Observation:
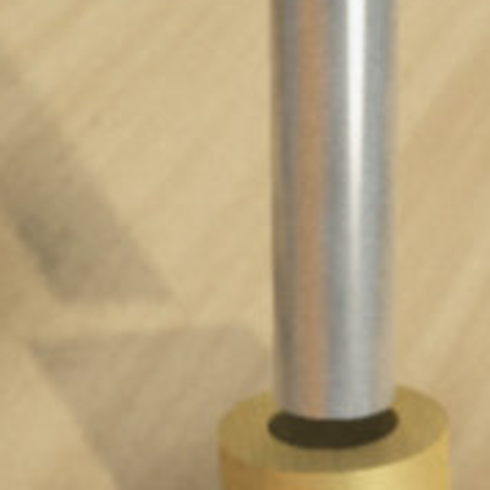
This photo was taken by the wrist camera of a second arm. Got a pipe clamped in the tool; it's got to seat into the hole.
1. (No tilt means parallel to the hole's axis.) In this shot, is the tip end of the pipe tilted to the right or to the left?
It's tilted to the left.

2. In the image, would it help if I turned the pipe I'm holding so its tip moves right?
Yes

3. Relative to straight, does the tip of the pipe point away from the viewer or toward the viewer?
toward

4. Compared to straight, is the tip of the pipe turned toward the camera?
Yes
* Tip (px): (333, 396)
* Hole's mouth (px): (333, 422)
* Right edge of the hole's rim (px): (398, 418)
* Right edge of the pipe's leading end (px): (394, 396)
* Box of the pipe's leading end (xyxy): [273, 376, 394, 418]
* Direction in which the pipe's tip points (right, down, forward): [-0.01, 0.96, 0.26]
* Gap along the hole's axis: 3.2 mm
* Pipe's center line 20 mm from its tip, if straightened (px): (326, 232)
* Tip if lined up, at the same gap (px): (331, 397)
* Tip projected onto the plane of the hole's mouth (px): (334, 421)
